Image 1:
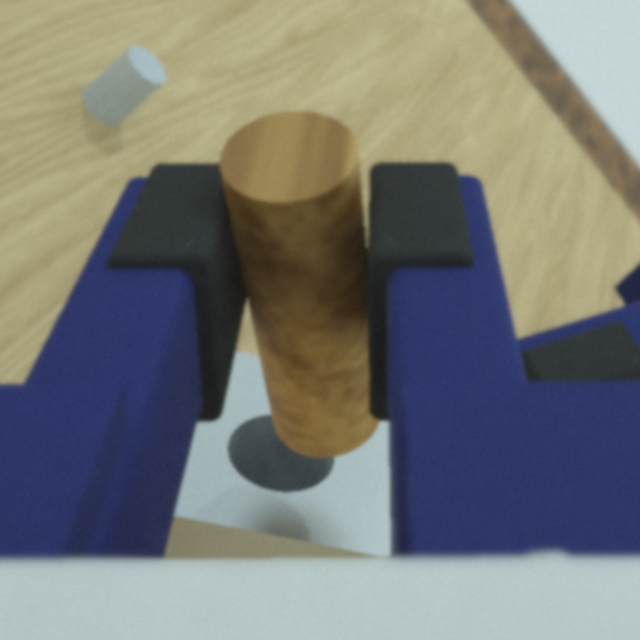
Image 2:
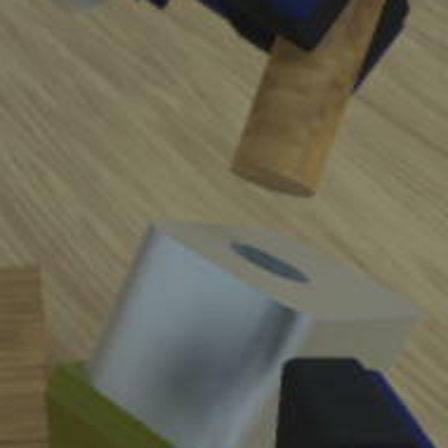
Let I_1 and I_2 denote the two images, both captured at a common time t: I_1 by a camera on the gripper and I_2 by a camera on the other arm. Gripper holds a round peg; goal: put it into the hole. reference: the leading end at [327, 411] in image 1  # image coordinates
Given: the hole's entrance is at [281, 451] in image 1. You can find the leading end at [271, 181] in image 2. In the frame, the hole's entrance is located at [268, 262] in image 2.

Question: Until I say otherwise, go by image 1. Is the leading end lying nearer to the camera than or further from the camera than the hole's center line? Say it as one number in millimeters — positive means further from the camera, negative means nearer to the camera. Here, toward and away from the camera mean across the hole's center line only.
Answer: -4.1

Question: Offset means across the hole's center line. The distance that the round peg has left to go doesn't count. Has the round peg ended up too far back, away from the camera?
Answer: No

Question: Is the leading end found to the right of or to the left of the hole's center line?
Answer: Right

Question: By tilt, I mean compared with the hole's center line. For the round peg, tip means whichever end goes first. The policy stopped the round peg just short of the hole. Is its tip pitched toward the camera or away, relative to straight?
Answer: Its tip is pitched away from the camera.

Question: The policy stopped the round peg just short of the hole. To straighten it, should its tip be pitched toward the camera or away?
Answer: Its tip should be pitched toward the camera.

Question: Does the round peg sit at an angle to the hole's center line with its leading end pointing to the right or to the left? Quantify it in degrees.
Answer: Right, 13°

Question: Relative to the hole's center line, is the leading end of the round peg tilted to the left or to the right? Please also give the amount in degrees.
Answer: Right, 13°
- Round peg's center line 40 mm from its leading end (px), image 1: [295, 196]
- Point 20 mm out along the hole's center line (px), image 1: [302, 344]
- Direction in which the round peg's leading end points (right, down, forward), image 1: [0.06, 0.72, 0.69]
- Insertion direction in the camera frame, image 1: [-0.19, 0.84, 0.51]
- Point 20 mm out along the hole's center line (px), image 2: [323, 155]
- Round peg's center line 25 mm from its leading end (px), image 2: [323, 38]
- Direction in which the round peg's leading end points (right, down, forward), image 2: [-0.33, 0.94, 0.07]
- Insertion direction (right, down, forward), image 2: [-0.39, 0.84, 0.37]
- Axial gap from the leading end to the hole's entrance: 12.9 mm
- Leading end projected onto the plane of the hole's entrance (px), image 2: [237, 250]
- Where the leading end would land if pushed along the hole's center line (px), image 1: [312, 479]
